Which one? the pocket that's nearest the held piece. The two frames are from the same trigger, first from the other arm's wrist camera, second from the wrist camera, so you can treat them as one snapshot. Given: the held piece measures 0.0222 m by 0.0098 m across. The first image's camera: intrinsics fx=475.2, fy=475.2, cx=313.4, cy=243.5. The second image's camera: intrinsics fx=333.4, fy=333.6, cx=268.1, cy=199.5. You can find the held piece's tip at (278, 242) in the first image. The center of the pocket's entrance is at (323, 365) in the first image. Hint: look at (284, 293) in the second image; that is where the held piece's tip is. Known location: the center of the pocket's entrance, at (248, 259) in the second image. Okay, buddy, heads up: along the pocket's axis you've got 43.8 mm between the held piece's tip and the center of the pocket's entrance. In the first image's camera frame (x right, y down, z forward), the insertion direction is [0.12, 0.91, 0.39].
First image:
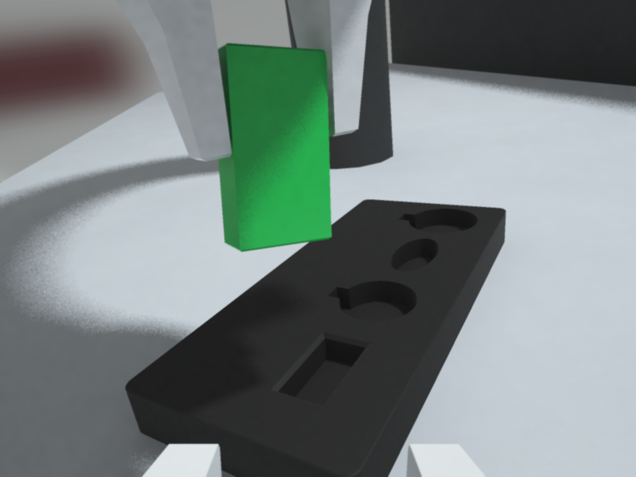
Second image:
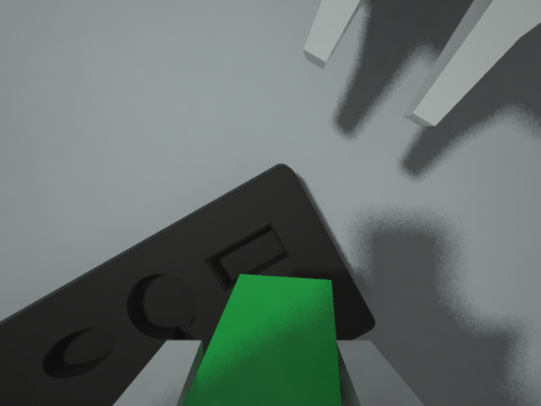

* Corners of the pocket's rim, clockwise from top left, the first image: (324, 334), (365, 344), (322, 402), (276, 388)
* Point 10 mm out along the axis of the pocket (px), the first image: (319, 335)
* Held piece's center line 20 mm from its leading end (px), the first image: (274, 152)
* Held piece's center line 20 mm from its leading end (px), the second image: (275, 351)
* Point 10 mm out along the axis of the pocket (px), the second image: (247, 269)
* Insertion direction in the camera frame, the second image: [-0.03, -0.16, 0.99]
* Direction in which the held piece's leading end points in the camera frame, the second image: [0.14, -0.29, 0.95]
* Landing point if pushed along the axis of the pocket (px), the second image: (275, 242)
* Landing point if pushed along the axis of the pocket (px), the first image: (302, 393)
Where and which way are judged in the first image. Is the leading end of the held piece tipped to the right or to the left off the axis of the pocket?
Left
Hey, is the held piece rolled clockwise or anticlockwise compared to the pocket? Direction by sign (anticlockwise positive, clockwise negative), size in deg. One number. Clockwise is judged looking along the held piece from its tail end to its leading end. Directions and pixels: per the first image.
-29
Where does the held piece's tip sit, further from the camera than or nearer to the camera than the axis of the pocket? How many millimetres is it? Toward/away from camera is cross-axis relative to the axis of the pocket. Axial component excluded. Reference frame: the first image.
10.3 mm nearer
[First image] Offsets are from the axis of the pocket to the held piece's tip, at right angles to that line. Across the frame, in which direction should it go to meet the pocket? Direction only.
right
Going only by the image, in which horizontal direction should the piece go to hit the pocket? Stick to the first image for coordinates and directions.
Rightward
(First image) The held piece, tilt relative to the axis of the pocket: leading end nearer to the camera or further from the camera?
Nearer
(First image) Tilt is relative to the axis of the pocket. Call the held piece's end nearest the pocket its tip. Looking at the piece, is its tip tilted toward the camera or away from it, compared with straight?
toward
